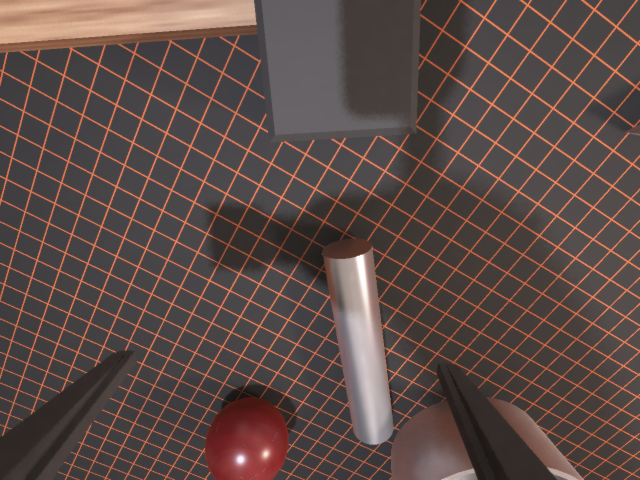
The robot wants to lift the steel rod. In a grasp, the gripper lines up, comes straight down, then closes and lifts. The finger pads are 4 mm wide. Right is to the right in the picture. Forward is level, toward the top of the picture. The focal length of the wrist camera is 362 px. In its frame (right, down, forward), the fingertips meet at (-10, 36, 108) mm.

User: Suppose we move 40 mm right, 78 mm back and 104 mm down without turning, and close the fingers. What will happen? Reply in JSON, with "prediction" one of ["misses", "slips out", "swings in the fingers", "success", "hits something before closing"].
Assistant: {"prediction": "success"}

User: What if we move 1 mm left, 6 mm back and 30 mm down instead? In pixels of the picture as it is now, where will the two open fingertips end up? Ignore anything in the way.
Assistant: (176, 316) and (410, 325)

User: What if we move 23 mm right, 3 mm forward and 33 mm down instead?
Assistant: (236, 293) and (473, 301)

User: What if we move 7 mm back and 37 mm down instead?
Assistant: (185, 308) and (408, 317)
